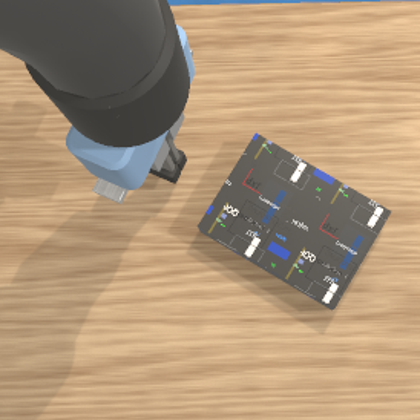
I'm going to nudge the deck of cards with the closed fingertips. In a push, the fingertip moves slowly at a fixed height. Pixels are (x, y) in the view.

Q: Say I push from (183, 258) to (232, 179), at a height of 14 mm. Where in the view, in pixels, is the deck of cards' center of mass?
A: (294, 222)

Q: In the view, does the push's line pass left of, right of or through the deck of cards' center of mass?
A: Left of it

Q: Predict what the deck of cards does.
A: It slides, and turns clockwise by about 35° (seen from above).
